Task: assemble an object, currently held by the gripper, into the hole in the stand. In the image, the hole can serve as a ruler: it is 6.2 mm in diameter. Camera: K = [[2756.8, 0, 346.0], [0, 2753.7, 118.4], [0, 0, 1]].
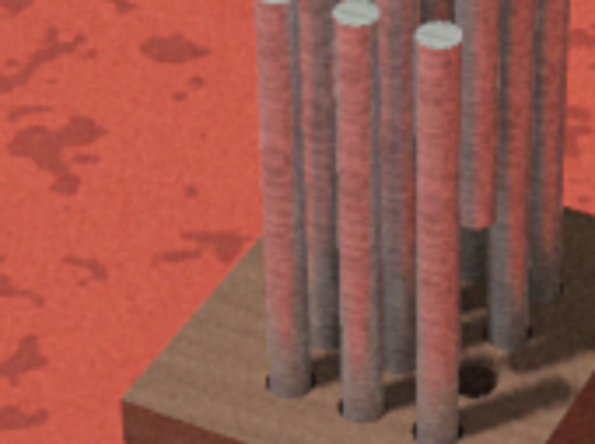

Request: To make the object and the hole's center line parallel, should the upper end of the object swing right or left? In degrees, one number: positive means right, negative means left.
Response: 0.0
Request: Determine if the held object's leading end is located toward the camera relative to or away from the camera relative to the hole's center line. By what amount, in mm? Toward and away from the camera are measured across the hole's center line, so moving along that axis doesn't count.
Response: away, 0.7 mm
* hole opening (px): [472, 381]
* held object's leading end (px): [475, 215]
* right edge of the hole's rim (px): [498, 381]
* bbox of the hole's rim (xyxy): [447, 364, 498, 398]
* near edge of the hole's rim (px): [472, 398]
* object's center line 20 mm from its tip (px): [477, 76]
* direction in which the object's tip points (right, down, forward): [0.02, 0.81, 0.59]
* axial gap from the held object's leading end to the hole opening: 25.4 mm
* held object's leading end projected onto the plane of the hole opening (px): [473, 377]
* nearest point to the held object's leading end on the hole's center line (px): [475, 218]
